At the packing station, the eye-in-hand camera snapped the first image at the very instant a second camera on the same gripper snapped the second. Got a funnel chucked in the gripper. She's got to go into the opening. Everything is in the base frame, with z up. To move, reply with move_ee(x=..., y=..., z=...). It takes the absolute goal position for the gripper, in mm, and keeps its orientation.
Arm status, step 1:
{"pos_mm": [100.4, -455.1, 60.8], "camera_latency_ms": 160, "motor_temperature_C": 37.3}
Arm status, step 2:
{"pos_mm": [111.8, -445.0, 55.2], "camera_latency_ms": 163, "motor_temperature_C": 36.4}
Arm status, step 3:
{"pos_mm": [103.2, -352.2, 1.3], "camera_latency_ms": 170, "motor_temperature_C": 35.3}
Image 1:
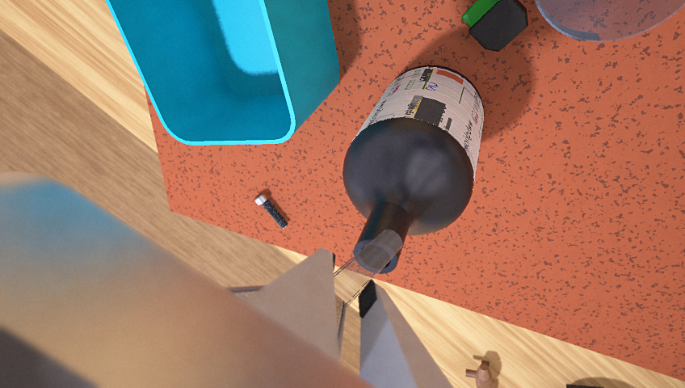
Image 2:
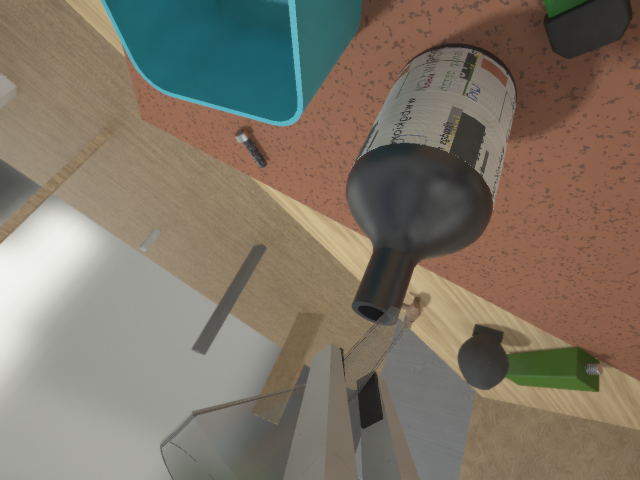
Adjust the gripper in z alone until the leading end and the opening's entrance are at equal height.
move_ee(x=103.2, y=-352.2, z=-0.4)
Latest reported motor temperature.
35.3 C
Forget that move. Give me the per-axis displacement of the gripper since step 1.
[2.8, 102.9, -59.5]
